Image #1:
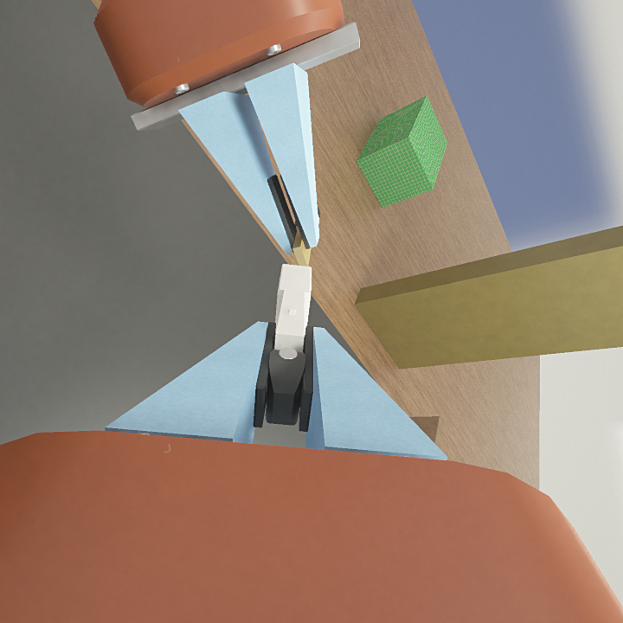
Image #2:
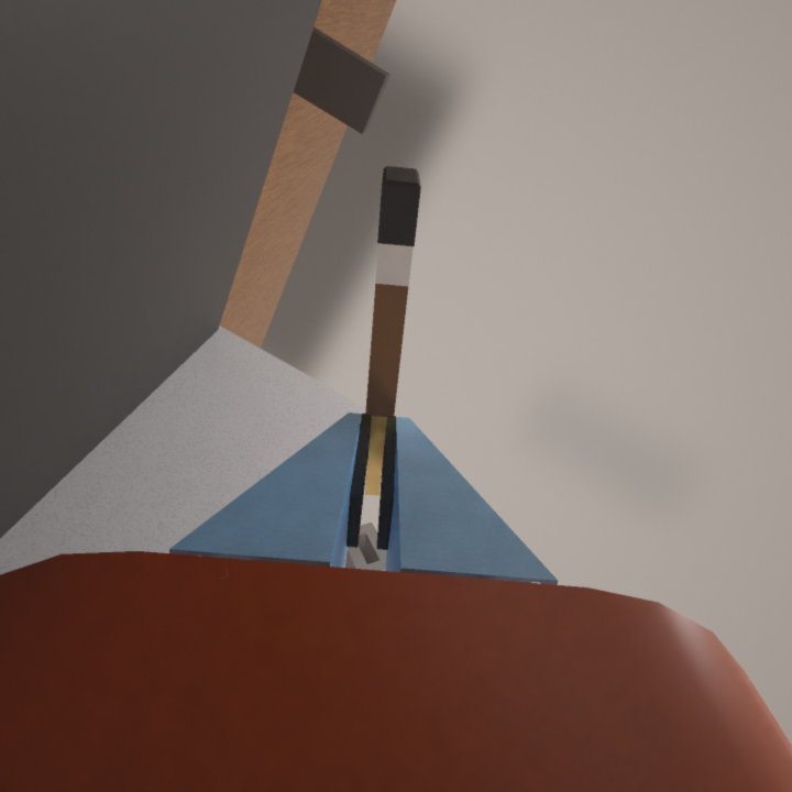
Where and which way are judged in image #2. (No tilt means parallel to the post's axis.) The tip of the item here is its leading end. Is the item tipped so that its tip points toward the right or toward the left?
Its tip points toward the left.
